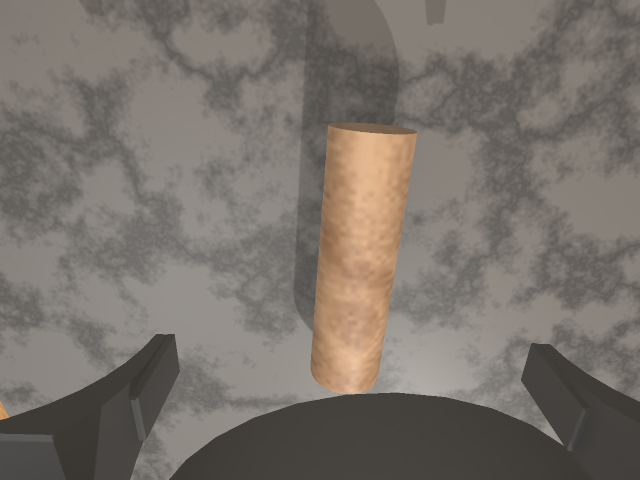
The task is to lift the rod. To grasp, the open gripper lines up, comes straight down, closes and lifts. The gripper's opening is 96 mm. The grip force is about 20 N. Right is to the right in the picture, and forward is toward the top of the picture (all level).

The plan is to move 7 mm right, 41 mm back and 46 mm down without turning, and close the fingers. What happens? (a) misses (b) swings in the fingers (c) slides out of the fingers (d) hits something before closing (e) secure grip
e
